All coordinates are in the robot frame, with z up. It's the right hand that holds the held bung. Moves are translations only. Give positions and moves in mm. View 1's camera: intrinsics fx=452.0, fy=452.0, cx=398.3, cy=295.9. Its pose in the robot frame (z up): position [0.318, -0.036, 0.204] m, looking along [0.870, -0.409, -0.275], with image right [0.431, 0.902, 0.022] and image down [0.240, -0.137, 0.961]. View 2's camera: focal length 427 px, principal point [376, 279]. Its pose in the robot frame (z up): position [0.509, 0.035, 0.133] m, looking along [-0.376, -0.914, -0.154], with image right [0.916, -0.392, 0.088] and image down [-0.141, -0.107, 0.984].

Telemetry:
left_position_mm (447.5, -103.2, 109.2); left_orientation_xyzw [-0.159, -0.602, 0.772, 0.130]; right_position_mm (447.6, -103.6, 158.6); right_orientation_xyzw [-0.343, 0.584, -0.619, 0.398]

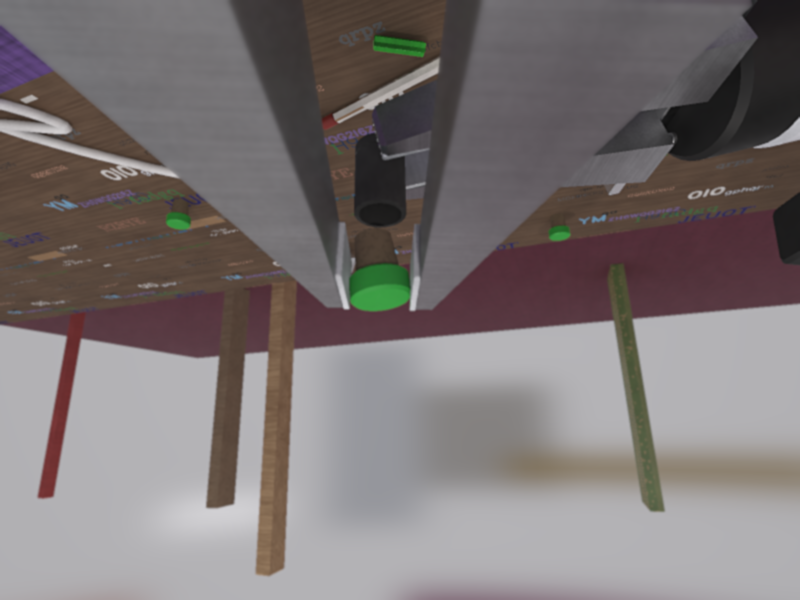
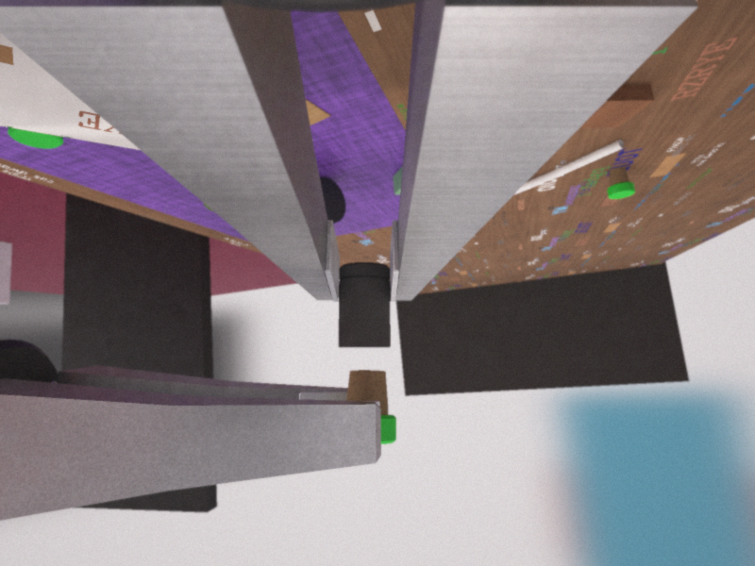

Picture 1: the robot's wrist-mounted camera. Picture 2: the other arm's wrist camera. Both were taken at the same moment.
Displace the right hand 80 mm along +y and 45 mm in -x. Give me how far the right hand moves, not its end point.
(-45.0, 80.0, 0.0)

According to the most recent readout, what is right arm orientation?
[-0.343, 0.584, -0.619, 0.398]
